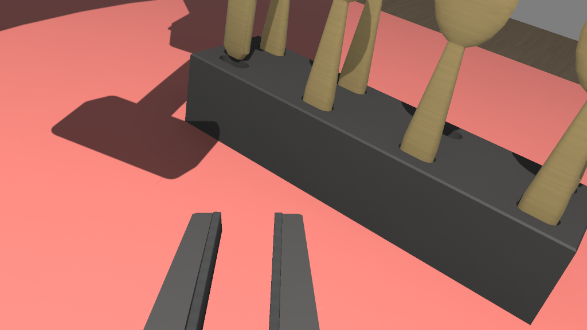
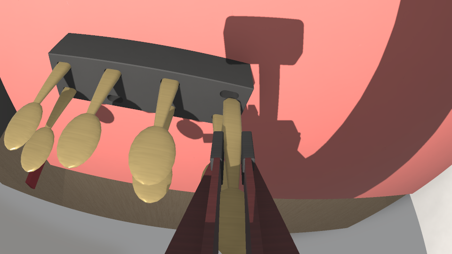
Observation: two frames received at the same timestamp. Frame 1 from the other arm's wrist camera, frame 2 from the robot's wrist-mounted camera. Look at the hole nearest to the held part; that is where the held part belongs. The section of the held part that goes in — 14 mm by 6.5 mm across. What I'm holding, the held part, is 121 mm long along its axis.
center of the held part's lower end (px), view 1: (235, 56)
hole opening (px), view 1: (234, 61)
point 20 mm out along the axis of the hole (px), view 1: (239, 20)
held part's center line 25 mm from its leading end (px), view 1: (241, 4)
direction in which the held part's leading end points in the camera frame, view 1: [-0.18, 0.80, 0.58]
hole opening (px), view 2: (229, 94)
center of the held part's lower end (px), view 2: (231, 100)
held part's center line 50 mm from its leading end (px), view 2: (232, 148)
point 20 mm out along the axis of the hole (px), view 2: (229, 112)
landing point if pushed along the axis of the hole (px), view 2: (231, 99)
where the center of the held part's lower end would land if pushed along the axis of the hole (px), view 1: (235, 57)
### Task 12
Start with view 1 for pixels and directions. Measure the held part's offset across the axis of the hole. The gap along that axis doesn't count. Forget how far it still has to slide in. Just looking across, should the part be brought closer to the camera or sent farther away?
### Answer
closer
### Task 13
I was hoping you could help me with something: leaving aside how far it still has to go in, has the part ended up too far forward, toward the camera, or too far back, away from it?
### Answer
back
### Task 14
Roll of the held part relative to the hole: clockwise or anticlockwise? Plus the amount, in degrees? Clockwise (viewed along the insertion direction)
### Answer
anticlockwise, 2 deg
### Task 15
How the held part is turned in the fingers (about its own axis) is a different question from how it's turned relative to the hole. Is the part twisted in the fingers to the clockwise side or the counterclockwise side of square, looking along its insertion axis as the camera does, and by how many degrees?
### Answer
the clockwise side, 14 degrees
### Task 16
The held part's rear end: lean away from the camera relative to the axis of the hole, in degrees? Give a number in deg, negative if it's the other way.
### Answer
-3
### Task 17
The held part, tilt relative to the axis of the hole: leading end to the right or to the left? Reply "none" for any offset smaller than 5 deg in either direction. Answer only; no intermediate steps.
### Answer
none
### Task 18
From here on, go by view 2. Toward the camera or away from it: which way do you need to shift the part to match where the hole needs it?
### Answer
Toward
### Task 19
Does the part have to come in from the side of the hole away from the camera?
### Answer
Yes
